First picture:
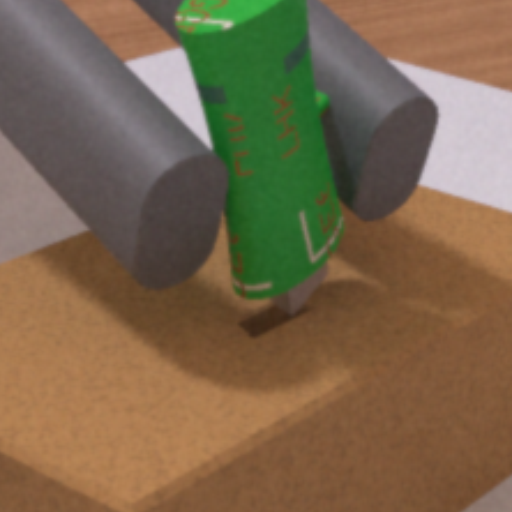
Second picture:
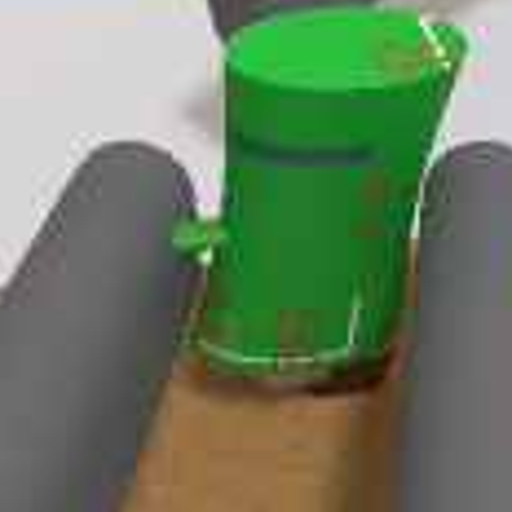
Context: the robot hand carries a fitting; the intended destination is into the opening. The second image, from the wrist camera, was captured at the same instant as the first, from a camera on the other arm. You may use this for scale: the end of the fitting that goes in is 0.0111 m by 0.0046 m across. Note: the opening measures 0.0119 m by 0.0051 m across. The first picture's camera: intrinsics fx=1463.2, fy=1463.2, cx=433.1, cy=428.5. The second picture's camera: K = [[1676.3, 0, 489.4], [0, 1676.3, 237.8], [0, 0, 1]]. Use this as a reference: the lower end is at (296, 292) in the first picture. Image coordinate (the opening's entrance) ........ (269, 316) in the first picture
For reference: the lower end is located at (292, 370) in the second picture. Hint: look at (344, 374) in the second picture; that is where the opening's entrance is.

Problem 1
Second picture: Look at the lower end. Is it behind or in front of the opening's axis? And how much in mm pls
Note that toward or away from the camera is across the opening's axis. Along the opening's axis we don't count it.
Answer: 0 mm
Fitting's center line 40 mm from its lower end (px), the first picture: (246, 20)
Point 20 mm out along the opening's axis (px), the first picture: (265, 177)
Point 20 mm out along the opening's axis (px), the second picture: (332, 242)
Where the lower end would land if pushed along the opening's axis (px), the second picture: (293, 380)
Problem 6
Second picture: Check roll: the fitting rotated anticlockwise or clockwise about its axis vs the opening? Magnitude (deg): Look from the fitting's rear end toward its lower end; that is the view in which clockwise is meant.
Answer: Anticlockwise, 12°
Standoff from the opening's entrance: 2 mm
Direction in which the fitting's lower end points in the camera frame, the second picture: [-0.20, 0.73, 0.66]
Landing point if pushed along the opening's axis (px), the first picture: (296, 303)
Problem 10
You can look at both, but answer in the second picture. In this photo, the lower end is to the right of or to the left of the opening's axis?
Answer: Left
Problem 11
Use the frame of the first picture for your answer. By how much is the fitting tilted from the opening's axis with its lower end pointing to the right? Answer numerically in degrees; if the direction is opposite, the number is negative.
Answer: 8
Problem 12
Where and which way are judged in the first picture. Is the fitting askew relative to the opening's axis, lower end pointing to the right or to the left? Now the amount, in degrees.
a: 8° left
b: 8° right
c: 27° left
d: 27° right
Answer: b
